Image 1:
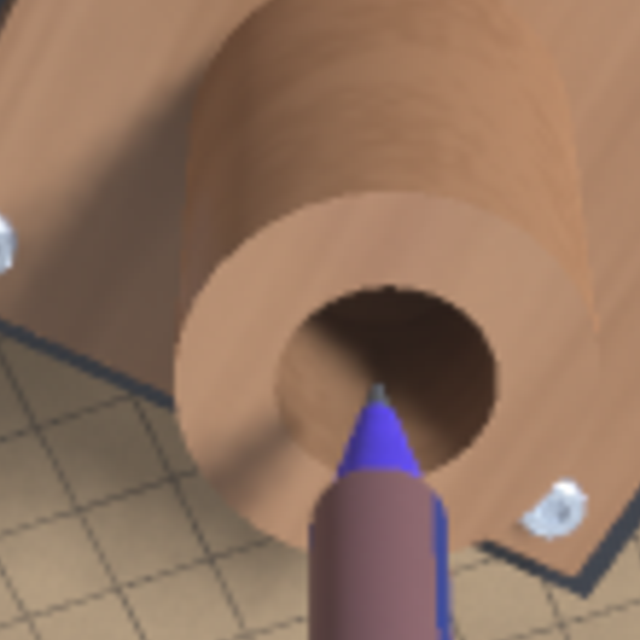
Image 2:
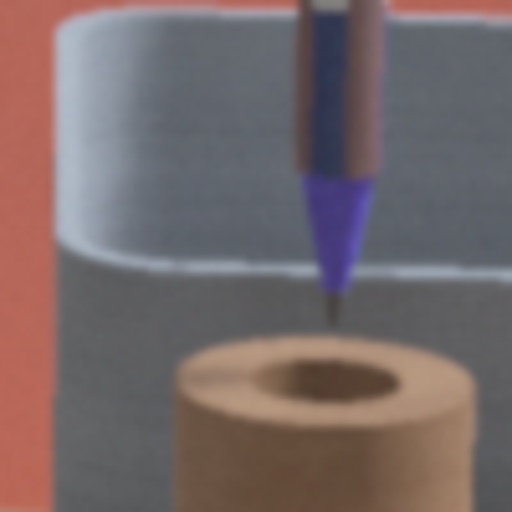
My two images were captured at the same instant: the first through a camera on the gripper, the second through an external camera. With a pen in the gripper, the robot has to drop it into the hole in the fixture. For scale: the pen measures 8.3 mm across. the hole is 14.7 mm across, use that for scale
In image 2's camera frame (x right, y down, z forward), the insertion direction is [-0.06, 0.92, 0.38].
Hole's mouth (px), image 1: [386, 386]
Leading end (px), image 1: [375, 389]
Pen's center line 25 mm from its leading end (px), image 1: [380, 619]
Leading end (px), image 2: [333, 326]
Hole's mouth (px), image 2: [325, 381]
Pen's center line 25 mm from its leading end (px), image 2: [340, 65]
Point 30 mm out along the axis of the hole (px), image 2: [333, 68]
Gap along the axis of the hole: 4.6 mm
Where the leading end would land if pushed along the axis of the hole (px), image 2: [332, 373]
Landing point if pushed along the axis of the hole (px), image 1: [375, 351]
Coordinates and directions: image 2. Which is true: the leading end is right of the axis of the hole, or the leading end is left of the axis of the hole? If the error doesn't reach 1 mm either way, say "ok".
ok
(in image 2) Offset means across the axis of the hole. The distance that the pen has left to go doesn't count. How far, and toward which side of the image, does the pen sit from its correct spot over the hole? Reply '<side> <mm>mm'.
right 0.7mm
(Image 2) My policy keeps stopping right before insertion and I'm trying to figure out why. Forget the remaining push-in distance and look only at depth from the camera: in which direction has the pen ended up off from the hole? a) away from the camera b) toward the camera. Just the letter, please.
a
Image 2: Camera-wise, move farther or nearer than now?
Nearer
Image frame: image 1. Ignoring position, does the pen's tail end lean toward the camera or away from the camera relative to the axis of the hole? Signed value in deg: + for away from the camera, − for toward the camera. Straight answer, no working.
0.0
